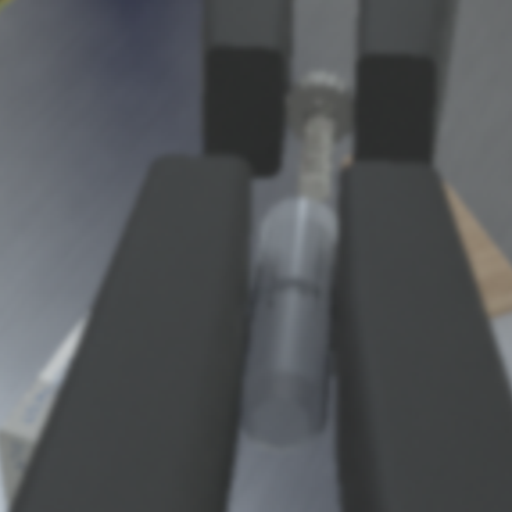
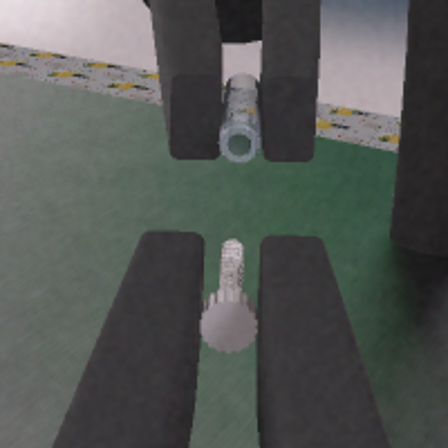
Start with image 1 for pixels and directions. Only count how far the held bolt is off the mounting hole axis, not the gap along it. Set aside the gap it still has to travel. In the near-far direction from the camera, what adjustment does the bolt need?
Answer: Move it nearer the camera.
